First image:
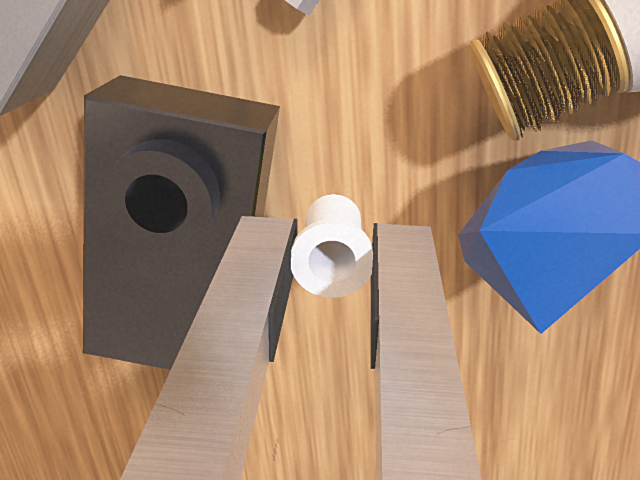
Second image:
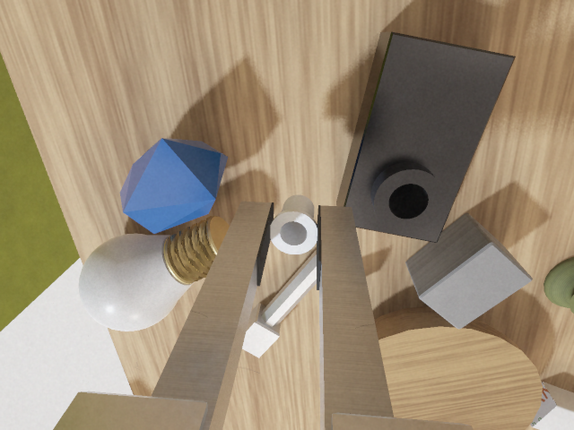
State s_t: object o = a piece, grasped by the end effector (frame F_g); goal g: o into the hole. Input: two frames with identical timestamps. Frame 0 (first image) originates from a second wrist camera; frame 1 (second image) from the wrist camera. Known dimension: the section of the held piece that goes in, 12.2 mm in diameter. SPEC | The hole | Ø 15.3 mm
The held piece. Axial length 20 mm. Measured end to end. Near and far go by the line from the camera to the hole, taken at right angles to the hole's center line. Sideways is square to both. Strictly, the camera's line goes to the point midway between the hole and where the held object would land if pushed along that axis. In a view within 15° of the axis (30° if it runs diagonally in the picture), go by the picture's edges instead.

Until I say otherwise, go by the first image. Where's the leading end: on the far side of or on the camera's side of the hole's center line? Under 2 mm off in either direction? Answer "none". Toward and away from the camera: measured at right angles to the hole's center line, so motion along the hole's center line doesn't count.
Camera's side
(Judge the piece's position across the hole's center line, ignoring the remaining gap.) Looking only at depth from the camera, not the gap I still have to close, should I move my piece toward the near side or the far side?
Toward the far side.
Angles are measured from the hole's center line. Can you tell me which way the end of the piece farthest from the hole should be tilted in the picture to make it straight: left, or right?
Left
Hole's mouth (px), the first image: (156, 204)
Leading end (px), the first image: (333, 219)
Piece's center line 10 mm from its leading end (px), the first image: (332, 239)
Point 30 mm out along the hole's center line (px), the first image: (109, 263)
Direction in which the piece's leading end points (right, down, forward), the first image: [0.03, -0.44, 0.90]
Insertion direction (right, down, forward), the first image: [0.07, -0.44, 0.90]
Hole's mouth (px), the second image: (408, 201)
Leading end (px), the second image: (298, 209)
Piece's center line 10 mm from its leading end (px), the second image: (296, 221)
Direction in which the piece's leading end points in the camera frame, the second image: [0.12, -0.43, 0.89]
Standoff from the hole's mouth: 0.8 cm
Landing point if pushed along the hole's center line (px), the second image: (299, 200)
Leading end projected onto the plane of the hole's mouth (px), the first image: (335, 205)
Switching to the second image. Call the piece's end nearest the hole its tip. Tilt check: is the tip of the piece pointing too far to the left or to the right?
right
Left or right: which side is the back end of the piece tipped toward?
Left
